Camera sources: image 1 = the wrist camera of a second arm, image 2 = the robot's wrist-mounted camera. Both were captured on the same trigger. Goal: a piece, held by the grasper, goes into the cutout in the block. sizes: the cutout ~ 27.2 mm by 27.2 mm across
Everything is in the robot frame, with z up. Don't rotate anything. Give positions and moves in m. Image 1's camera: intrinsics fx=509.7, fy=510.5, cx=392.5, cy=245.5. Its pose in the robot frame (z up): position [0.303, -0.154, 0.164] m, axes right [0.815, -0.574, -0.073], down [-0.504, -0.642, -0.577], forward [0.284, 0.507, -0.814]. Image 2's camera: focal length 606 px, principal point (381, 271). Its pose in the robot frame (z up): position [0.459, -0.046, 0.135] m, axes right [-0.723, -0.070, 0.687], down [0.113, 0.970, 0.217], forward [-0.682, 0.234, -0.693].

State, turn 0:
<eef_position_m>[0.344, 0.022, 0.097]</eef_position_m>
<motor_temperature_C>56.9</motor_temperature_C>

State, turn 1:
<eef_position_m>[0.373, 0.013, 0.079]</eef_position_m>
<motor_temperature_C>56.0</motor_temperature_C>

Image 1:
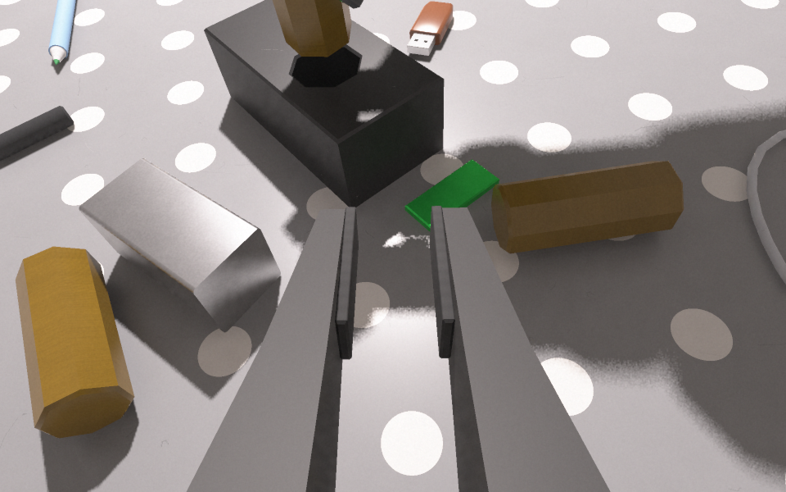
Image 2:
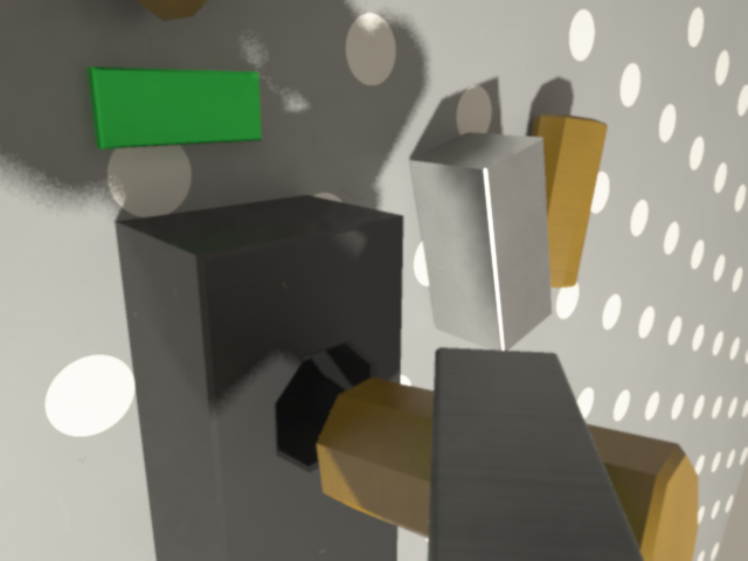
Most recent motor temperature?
56.0 C
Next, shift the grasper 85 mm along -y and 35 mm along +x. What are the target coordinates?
[0.408, -0.072, 0.079]
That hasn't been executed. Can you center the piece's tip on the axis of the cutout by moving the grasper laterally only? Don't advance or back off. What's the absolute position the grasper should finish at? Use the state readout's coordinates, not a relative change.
[0.372, 0.010, 0.079]
